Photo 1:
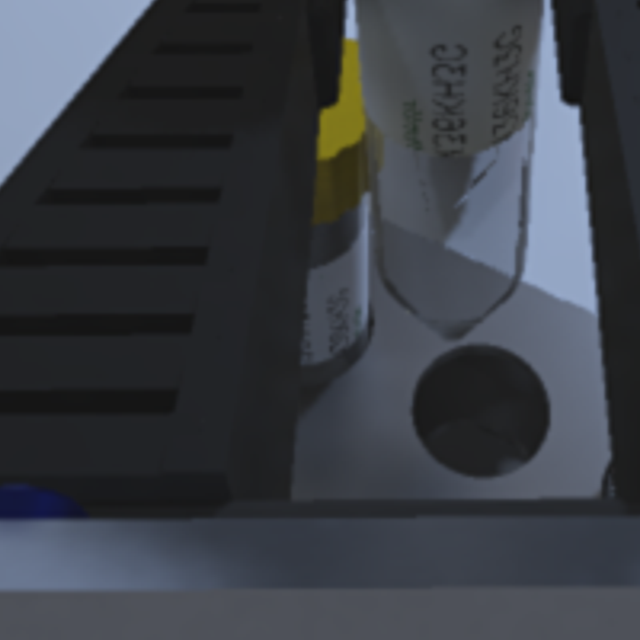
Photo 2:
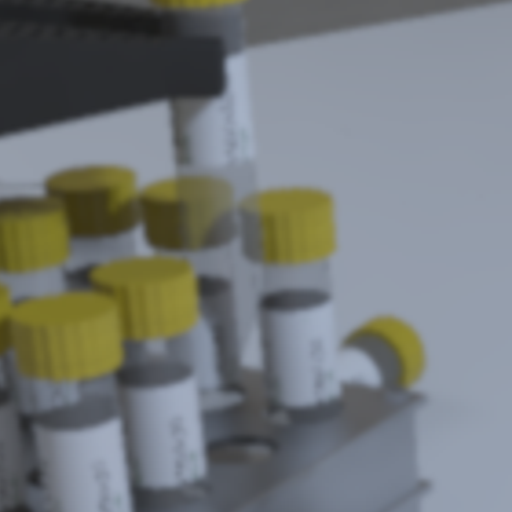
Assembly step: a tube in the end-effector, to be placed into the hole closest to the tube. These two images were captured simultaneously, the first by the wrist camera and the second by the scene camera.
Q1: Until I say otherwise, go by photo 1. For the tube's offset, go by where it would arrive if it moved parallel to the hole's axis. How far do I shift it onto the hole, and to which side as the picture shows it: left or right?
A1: 5.0 mm to the right

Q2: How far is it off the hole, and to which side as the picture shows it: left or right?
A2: 5.0 mm to the left

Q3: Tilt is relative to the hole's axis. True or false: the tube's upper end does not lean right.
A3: true
